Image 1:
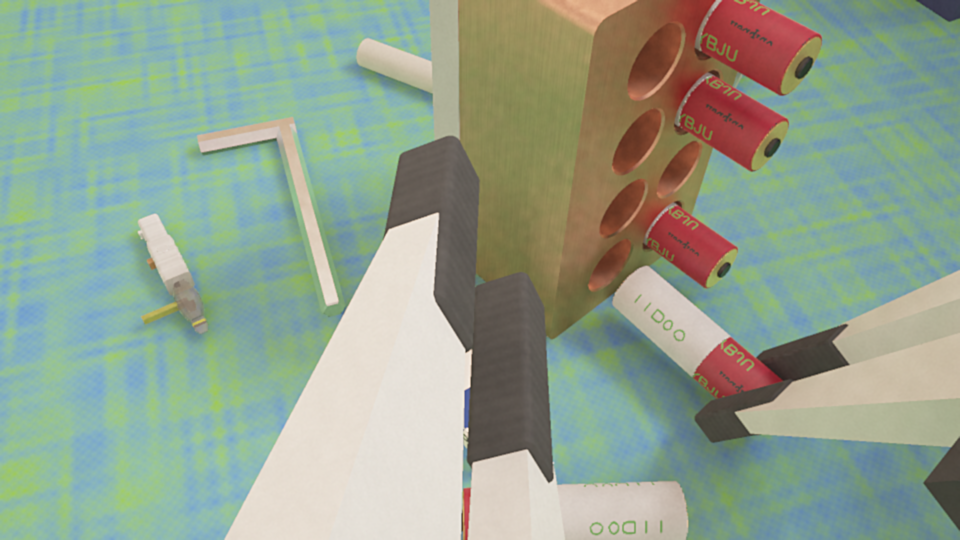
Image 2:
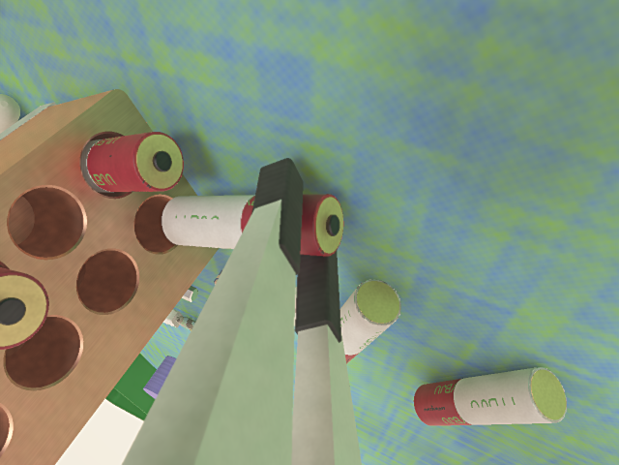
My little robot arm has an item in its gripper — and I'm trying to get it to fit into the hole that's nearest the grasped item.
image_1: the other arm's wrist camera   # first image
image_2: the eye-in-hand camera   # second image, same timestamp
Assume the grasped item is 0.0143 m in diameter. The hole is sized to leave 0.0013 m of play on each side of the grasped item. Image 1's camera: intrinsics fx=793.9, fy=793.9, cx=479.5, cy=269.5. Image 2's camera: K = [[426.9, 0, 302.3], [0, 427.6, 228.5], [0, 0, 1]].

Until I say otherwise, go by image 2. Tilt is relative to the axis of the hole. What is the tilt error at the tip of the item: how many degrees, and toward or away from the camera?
3° toward the camera

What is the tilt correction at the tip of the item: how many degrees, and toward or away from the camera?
3° away from the camera

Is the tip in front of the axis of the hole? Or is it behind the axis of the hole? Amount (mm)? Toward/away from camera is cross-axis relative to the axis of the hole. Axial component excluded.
behind, 1.4 mm

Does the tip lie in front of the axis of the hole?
no

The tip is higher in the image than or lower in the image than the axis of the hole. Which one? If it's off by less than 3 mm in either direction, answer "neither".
neither

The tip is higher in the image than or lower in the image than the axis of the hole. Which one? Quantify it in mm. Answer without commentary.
higher, 1.5 mm

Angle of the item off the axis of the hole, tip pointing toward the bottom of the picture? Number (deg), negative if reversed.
1
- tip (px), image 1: (630, 285)
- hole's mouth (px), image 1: (611, 265)
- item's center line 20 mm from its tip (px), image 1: (685, 334)
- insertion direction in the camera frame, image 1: [-0.66, -0.58, 0.47]
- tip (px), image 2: (180, 220)
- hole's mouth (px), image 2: (161, 224)
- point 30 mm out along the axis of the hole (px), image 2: (232, 228)
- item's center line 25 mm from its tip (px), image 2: (246, 222)
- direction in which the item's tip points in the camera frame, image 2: [-0.84, -0.03, 0.54]
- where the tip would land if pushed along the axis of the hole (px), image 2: (165, 219)
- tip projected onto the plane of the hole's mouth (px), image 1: (610, 270)

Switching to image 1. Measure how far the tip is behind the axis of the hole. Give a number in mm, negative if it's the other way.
1.6
